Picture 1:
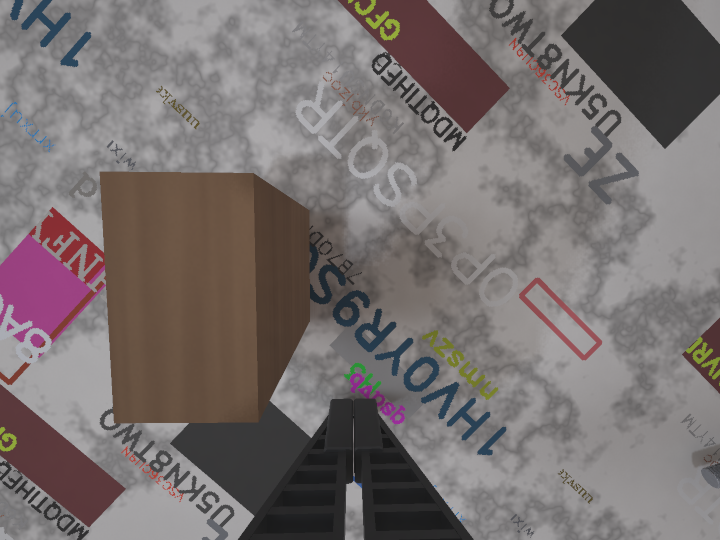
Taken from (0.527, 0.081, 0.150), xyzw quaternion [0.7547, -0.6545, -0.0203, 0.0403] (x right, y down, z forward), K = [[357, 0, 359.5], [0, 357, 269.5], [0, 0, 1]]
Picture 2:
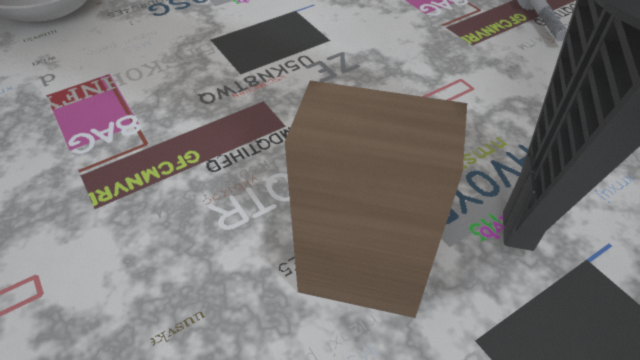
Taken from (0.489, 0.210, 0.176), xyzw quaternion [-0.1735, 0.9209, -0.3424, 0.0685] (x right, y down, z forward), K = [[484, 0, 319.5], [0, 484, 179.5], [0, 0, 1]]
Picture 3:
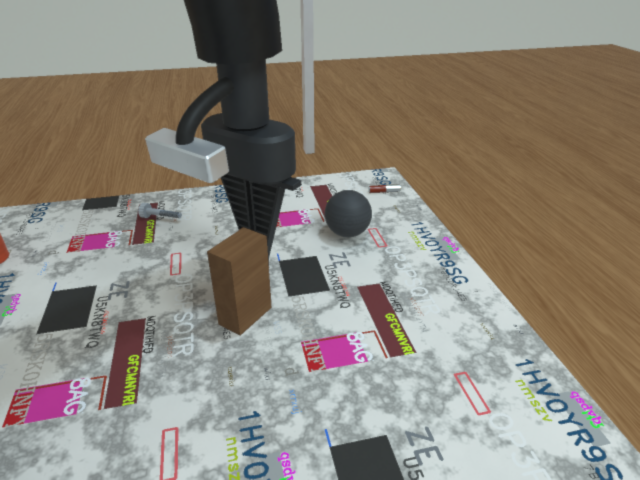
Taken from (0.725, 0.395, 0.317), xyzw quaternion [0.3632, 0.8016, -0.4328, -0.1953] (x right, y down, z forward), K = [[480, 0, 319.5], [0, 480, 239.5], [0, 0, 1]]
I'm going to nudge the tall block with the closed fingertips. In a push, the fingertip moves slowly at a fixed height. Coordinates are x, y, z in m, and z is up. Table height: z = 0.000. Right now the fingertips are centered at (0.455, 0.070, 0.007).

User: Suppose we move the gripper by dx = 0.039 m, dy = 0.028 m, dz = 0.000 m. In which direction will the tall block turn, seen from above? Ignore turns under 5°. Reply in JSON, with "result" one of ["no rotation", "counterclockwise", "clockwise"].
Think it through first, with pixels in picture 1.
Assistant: The push goes from (353, 412) to (297, 311).
In picture 1, it goes mostly up.
The center of mass is at (247, 277). Projected to the push's height, it's at (273, 267).
The push's line passes through the center of mass.
Pushing up, through the center of mass, slides it with almost no turn.
Answer: {"result": "no rotation"}
